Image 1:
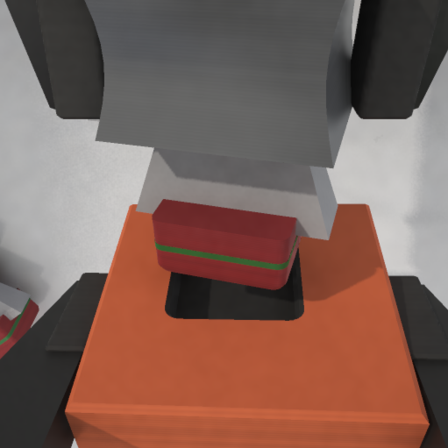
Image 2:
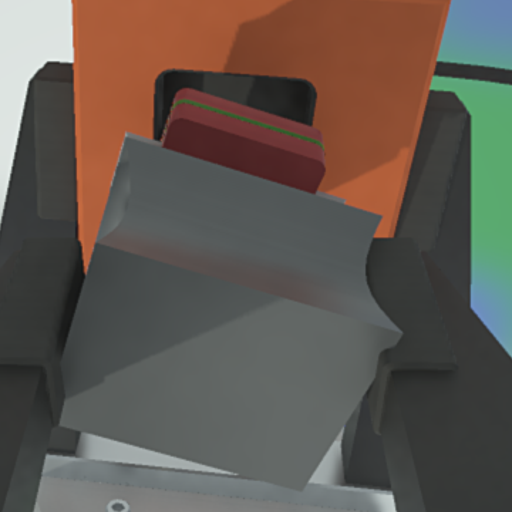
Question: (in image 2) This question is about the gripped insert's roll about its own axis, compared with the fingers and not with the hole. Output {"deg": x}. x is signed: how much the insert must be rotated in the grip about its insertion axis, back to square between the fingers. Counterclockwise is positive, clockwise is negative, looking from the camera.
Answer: {"deg": 18}

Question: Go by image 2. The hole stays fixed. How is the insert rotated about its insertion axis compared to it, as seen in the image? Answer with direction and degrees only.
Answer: clockwise 14 degrees

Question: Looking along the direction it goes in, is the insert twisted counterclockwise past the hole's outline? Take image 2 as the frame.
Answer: No.

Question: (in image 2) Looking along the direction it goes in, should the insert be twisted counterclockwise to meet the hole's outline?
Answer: Yes.
